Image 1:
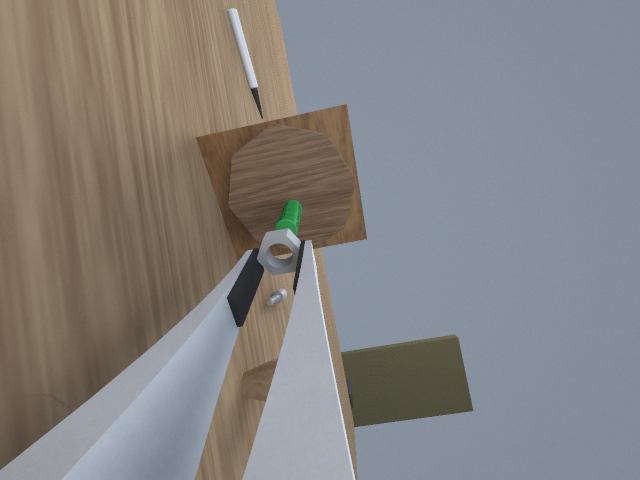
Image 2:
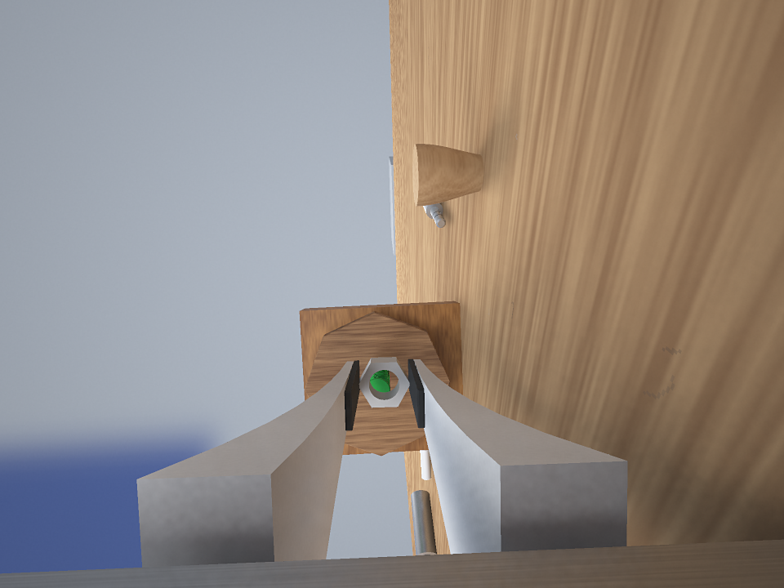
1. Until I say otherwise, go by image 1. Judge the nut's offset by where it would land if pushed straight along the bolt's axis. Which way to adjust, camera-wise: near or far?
Near.
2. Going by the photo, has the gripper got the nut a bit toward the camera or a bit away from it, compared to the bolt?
A bit away from the camera, 7.6 mm.
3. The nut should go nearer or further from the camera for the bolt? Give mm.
Nearer, 7.6 mm.
